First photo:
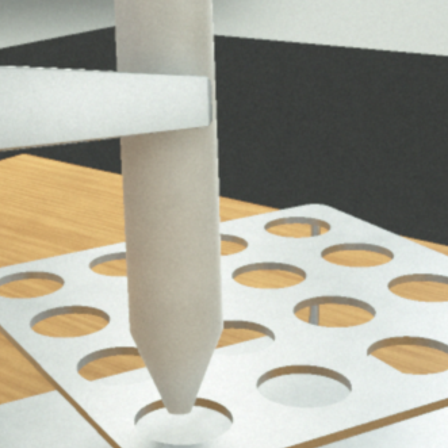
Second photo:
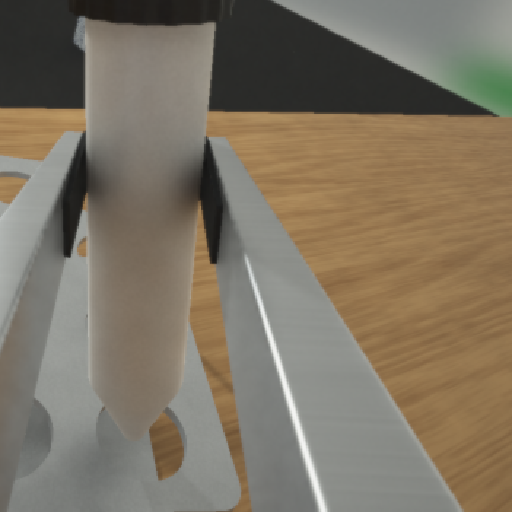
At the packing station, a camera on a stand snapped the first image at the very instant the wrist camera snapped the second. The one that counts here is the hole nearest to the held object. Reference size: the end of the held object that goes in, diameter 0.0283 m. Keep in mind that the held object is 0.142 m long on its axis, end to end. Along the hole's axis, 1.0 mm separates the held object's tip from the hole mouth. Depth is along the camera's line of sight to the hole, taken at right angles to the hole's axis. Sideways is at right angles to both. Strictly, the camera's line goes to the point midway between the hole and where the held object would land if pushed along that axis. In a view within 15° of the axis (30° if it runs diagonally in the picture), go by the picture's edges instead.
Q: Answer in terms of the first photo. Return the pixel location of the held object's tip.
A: (179, 411)
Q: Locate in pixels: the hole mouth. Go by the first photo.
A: (183, 419)
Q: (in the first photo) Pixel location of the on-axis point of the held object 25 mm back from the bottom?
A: (176, 330)
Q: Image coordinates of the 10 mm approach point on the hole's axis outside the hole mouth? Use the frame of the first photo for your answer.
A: (182, 389)
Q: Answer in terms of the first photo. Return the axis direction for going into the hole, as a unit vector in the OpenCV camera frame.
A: [0.05, 0.93, 0.36]
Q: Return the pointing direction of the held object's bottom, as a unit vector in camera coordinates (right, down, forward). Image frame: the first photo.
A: [0.05, 0.99, 0.12]
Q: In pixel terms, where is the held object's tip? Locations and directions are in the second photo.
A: (133, 431)
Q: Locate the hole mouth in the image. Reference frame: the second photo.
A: (141, 434)
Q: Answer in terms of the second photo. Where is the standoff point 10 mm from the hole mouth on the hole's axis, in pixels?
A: (150, 414)
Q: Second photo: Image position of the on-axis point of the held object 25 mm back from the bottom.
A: (135, 372)
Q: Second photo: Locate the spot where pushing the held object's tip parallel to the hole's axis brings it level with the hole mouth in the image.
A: (132, 433)
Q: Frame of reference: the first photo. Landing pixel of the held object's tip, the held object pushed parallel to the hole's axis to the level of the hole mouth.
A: (179, 414)
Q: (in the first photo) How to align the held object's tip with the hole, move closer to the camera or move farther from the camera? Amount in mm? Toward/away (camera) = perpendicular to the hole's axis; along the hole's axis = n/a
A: 2.8 mm closer
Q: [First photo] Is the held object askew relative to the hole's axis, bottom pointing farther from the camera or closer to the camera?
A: Closer
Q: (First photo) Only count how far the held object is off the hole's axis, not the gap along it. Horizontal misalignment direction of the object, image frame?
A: left
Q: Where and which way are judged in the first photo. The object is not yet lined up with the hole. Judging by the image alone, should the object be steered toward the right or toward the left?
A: Toward the right
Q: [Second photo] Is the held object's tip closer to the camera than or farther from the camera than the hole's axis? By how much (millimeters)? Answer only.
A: 1.2 mm closer
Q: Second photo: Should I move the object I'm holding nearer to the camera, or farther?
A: I should move it farther.
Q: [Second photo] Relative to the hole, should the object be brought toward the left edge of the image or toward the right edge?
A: It should be brought toward the right edge.
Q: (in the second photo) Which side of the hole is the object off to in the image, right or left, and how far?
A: Left, 2.8 mm
